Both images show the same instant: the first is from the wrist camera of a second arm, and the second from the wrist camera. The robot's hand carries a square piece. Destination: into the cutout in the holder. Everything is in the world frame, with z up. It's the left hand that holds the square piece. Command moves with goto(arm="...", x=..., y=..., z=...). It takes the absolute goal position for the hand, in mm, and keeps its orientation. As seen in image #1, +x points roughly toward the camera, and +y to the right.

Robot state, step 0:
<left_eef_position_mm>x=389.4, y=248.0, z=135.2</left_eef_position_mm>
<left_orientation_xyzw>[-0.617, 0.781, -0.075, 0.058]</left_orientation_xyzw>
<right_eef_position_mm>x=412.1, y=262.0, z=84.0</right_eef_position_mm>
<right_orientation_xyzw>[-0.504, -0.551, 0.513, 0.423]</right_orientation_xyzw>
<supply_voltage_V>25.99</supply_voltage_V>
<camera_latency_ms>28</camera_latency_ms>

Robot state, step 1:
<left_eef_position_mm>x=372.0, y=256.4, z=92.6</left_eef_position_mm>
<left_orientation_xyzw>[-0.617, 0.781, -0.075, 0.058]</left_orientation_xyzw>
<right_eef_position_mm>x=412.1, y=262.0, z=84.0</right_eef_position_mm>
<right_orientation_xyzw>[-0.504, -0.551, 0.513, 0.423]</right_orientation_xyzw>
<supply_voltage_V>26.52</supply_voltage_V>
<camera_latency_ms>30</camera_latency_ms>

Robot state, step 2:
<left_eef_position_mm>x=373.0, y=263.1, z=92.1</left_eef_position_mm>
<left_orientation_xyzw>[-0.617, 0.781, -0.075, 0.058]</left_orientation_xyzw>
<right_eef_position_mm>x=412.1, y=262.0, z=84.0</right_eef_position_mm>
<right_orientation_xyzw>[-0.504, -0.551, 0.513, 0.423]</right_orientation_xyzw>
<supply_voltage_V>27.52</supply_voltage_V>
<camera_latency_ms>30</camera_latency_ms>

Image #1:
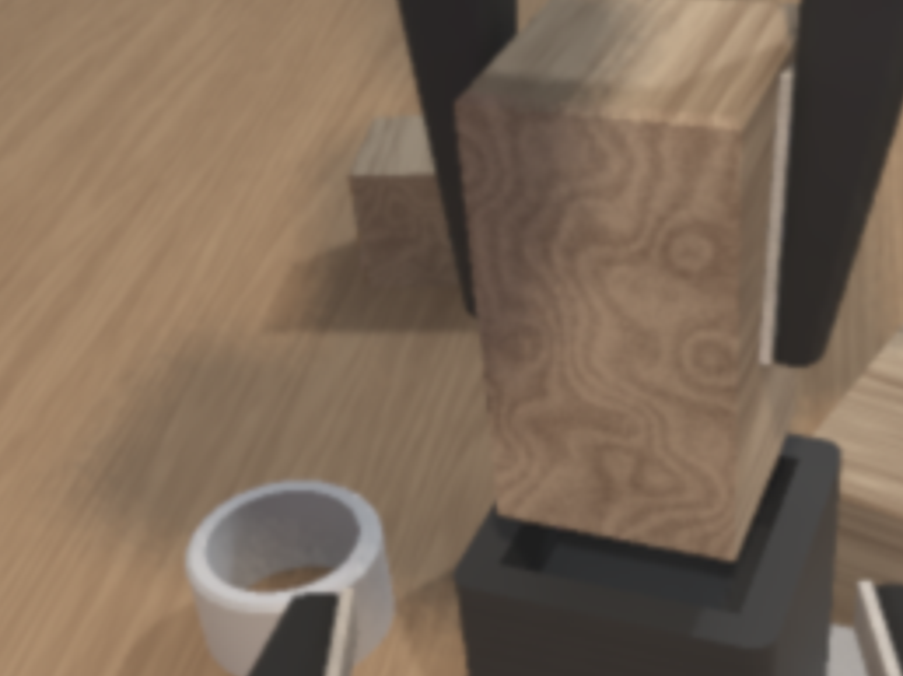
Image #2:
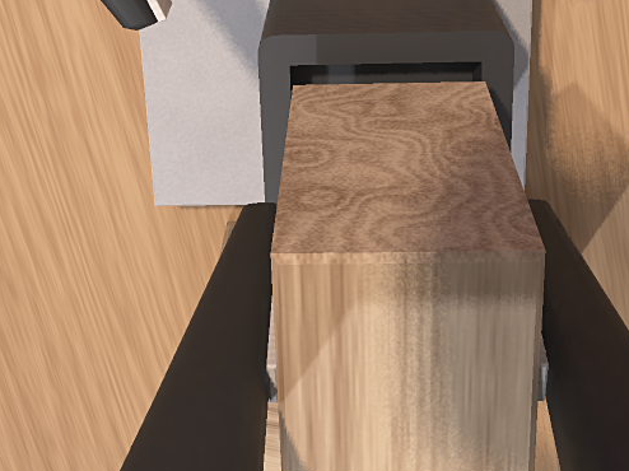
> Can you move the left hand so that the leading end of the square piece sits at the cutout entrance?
goto(arm="left", x=373.1, y=263.3, z=85.0)
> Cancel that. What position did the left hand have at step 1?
x=372.0, y=256.4, z=92.6
